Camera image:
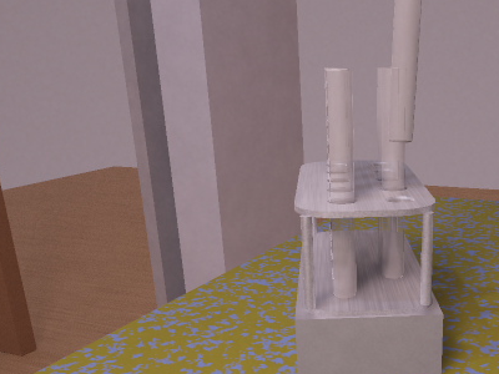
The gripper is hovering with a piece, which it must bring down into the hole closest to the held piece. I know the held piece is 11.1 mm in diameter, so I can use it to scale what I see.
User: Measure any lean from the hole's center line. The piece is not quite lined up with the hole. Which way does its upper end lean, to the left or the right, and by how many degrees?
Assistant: To the right, 3°
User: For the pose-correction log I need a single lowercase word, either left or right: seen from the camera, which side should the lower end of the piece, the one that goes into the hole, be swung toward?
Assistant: right
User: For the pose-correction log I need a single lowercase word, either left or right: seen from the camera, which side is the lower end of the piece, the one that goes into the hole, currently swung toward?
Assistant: left
